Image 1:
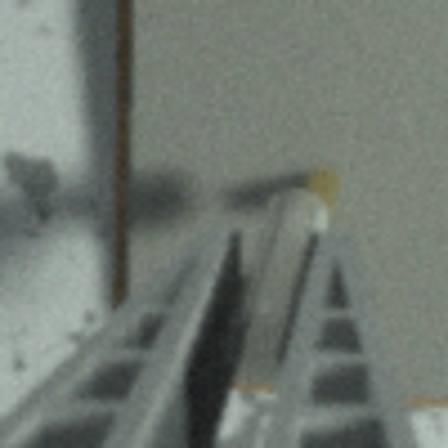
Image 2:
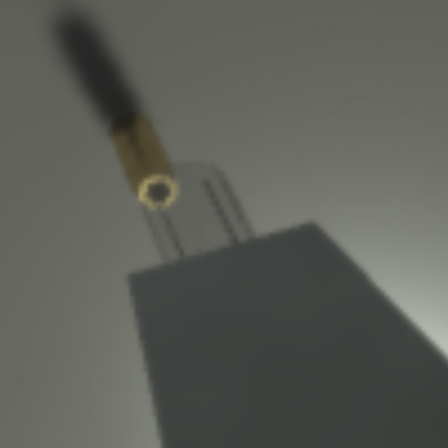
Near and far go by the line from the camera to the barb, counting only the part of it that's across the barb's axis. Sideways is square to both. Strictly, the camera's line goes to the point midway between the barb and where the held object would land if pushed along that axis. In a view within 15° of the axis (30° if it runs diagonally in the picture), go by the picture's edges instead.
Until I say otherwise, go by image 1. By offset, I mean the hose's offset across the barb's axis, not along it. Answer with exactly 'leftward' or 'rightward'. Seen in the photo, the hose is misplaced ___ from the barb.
leftward

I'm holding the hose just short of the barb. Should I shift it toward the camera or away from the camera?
I should shift it away from the camera.
